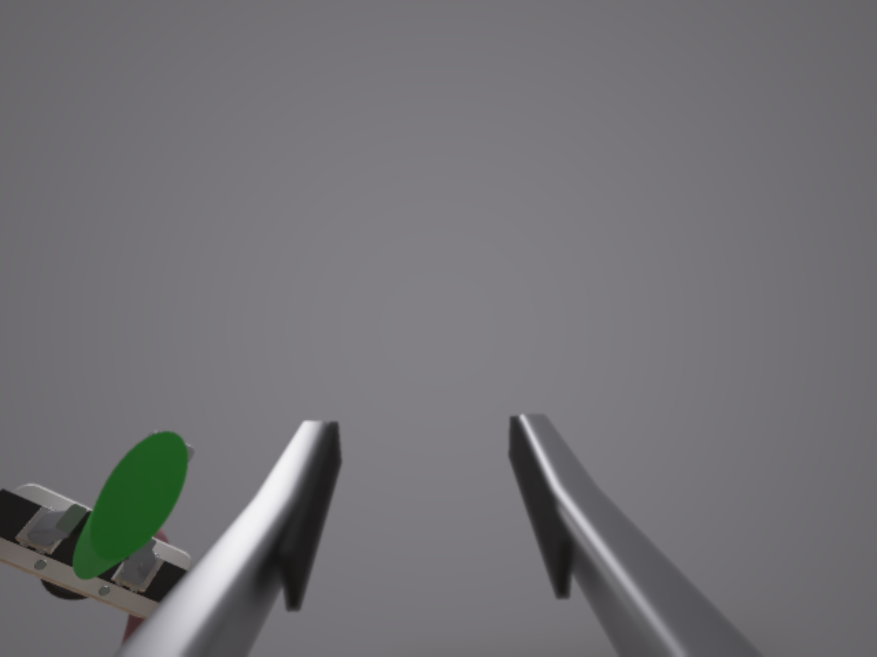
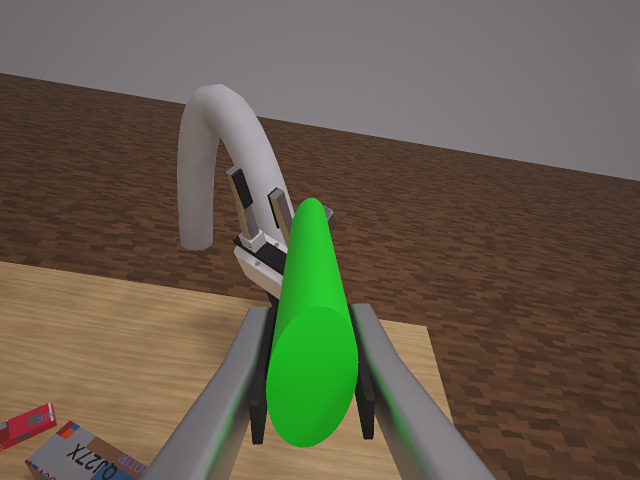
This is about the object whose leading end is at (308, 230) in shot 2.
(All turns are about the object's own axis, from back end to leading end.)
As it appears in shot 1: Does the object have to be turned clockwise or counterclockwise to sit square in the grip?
clockwise
